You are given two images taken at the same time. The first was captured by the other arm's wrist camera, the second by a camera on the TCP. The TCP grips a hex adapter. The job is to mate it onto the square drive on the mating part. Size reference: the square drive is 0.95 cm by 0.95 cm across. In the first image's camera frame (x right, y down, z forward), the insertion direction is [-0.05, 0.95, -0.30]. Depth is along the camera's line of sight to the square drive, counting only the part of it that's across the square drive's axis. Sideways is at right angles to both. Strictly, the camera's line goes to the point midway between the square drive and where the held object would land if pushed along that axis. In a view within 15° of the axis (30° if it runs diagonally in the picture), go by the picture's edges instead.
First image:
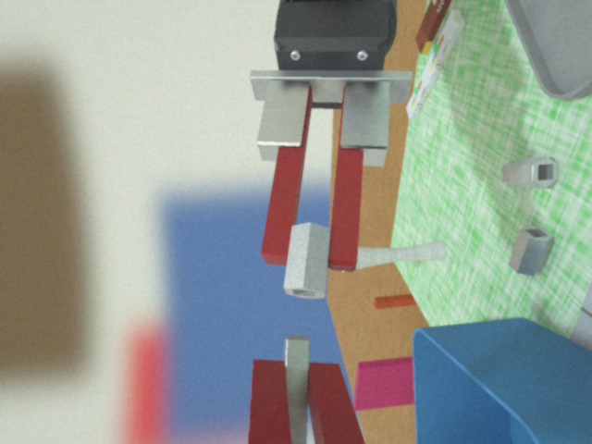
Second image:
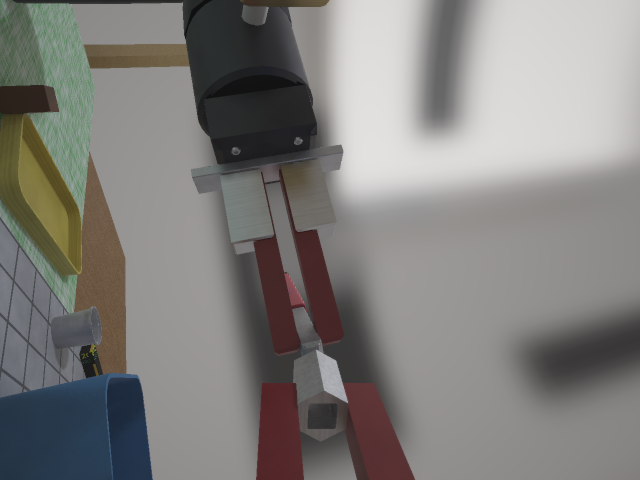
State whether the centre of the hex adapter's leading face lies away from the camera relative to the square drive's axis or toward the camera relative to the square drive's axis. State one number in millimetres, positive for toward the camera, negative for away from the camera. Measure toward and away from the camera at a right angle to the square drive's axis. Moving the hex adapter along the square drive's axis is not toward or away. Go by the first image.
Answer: -0.6
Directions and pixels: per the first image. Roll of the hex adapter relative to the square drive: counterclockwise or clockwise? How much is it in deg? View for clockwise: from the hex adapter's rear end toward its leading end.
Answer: clockwise, 12 deg
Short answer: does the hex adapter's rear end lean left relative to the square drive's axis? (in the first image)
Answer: no
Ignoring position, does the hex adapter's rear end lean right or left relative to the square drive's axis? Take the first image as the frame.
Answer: right
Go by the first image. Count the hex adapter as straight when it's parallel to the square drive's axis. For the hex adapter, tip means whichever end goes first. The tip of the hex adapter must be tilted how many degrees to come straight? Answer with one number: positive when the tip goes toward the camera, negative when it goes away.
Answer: -7°
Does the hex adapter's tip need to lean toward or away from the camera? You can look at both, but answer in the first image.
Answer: It needs to lean away from the camera.
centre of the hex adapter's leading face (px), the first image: (304, 293)
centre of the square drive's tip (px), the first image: (297, 335)
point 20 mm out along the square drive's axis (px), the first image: (299, 286)
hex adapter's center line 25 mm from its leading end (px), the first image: (310, 238)
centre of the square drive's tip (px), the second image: (313, 353)
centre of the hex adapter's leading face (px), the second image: (314, 371)
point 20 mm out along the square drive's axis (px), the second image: (321, 372)
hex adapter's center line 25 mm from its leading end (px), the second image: (321, 409)
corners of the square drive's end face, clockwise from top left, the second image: (303, 347), (320, 343), (323, 359), (306, 363)
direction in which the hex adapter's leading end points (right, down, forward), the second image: [-0.08, -0.22, 0.97]
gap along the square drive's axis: 17.2 mm
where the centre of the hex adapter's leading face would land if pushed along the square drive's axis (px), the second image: (308, 355)
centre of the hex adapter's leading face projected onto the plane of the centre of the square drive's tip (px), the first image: (303, 335)
